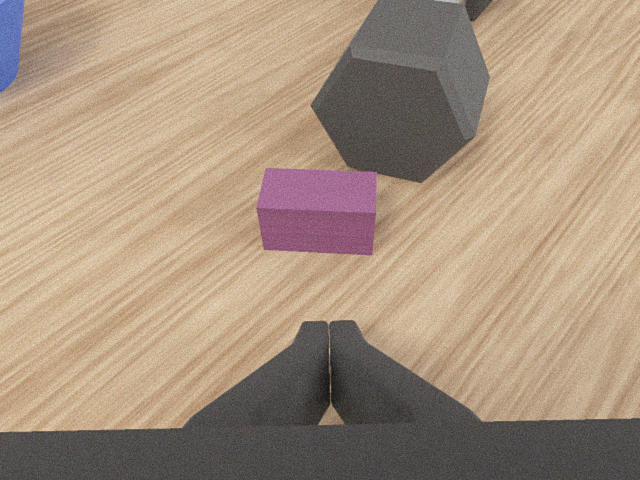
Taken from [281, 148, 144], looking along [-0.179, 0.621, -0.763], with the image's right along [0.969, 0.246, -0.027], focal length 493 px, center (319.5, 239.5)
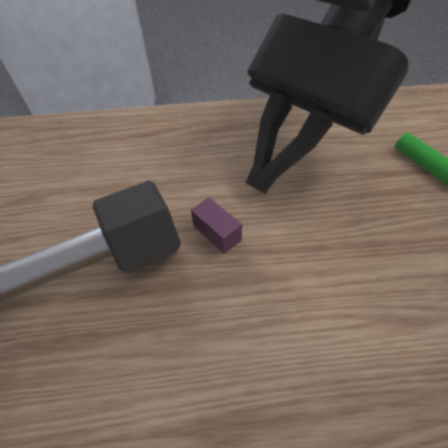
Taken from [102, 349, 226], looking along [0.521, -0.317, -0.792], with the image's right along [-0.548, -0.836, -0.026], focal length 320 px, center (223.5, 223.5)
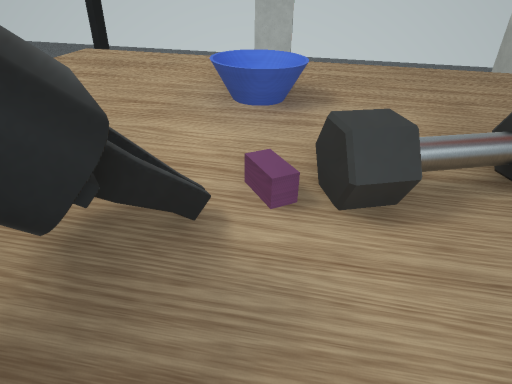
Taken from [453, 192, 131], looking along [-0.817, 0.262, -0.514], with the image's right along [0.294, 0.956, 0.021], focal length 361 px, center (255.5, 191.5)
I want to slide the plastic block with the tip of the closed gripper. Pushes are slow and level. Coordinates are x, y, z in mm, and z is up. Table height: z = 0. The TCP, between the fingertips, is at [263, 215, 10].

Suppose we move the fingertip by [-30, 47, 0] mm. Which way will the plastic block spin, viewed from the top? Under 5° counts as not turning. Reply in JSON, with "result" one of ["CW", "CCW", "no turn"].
{"result": "CW"}
